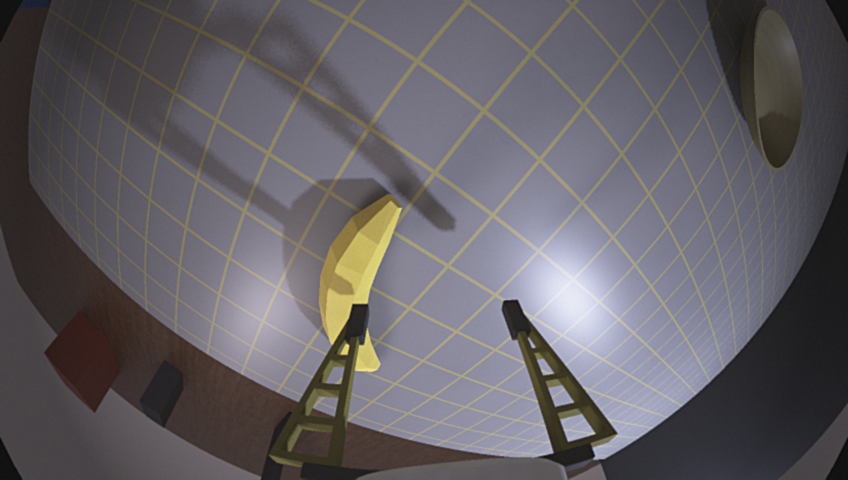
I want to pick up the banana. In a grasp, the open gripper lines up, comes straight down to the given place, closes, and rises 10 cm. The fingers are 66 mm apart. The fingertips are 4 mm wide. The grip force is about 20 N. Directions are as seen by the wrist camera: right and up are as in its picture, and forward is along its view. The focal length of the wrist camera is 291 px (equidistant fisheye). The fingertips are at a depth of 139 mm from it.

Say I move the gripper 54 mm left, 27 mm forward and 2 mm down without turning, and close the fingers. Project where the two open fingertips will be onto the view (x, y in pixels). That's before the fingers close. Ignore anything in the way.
(293, 298) and (398, 300)

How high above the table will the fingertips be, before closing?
6 mm

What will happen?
It's held firmly, and lifts cleanly.

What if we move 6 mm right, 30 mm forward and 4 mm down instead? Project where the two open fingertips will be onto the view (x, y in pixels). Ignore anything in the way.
(389, 304) and (498, 301)
